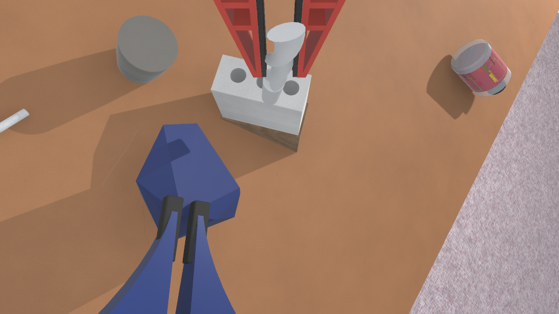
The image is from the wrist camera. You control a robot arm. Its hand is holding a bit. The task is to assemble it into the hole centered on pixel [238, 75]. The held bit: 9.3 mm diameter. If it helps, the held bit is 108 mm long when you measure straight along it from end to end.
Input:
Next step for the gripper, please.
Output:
Swing the bit's back end 18° to the far side, pivoting on its leading end. Move the bit 16.7 mm left and 28.2 mm to the far side. Then slide it straight in.
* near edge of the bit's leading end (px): [271, 103]
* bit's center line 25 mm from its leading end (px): [271, 89]
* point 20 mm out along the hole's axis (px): [234, 58]
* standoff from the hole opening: 21.1 mm
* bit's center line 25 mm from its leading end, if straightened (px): [268, 74]
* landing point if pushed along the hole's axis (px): [271, 111]
